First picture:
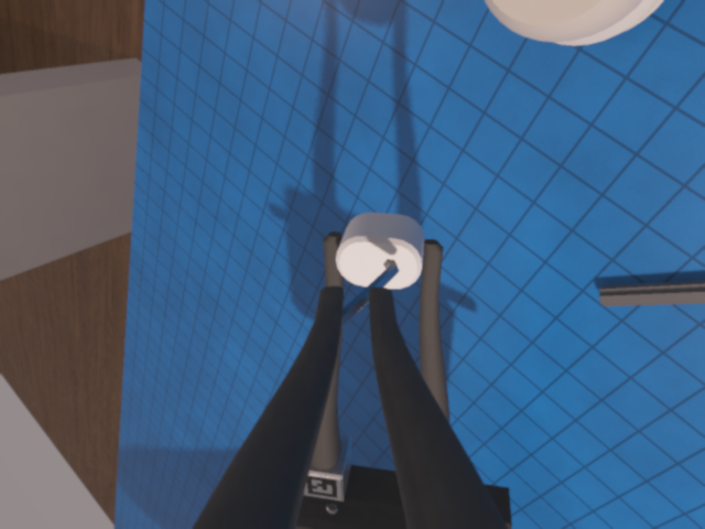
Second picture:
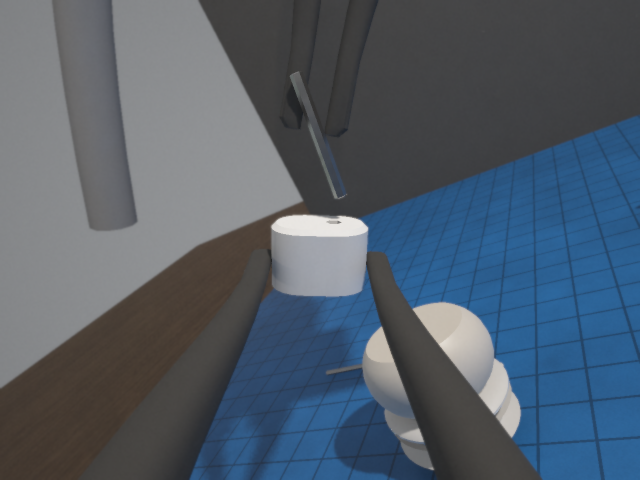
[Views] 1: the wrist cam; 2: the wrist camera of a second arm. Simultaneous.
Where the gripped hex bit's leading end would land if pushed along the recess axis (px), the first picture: [396, 257]
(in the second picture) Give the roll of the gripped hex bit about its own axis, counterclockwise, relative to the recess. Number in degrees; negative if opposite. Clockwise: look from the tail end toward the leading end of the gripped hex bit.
1
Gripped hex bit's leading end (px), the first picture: [394, 269]
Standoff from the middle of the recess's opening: 5.8 mm
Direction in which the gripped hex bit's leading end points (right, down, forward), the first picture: [0.52, -0.43, 0.74]
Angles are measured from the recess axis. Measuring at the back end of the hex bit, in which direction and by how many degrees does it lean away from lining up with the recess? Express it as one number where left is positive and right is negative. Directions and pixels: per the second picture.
+22°
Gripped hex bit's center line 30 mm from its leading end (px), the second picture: [297, 76]
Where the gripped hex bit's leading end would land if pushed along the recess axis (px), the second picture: [340, 219]
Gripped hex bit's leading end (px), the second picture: [340, 196]
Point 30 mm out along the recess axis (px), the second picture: [337, 94]
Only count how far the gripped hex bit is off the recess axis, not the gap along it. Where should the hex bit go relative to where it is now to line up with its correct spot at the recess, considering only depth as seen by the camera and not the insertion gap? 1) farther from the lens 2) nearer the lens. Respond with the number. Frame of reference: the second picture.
2
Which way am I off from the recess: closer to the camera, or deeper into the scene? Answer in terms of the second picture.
Deeper into the scene.
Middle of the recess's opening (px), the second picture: [333, 222]
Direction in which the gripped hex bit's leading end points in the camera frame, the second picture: [0.35, 0.90, 0.26]
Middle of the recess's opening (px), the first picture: [390, 264]
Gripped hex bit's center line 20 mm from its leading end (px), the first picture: [354, 307]
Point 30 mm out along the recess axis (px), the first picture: [375, 333]
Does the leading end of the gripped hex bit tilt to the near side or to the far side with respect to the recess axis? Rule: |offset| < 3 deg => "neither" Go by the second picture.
neither
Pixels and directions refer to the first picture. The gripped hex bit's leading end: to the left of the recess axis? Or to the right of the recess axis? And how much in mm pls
Right, 1.3 mm
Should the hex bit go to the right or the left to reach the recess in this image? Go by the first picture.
The left
